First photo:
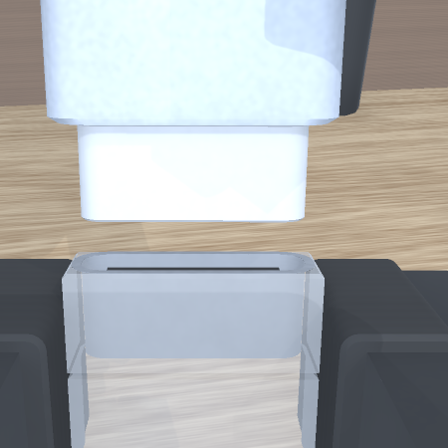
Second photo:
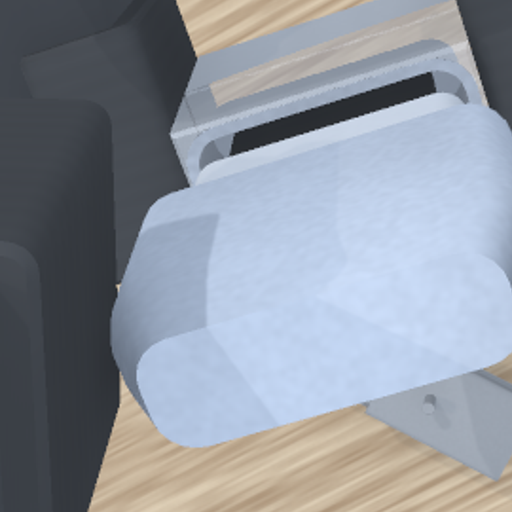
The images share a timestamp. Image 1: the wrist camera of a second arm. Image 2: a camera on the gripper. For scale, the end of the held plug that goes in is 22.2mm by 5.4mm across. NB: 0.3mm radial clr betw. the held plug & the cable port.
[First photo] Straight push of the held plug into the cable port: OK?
Yes. It's lined up and straight, so guide it straight in.
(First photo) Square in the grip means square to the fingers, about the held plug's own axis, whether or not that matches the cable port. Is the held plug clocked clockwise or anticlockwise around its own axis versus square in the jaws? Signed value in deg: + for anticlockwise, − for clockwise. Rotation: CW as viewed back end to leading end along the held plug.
20
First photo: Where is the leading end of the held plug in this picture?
(192, 216)
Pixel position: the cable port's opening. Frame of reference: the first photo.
(193, 262)
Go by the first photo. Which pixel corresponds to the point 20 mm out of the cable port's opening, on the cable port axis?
(193, 57)
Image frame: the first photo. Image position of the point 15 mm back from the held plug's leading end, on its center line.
(193, 60)
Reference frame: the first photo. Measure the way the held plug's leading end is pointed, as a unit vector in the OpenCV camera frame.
[0.00, 0.95, 0.30]
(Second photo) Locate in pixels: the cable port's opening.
(333, 137)
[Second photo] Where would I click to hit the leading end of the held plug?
(333, 158)
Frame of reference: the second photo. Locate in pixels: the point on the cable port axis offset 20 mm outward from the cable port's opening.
(330, 236)
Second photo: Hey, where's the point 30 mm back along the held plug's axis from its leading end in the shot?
(327, 340)
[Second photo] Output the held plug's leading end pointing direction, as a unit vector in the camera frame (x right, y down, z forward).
[0.01, -0.33, 0.94]
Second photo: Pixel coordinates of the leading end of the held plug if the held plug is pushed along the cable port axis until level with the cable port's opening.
(334, 137)
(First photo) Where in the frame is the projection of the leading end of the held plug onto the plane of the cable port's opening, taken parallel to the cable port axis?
(192, 262)
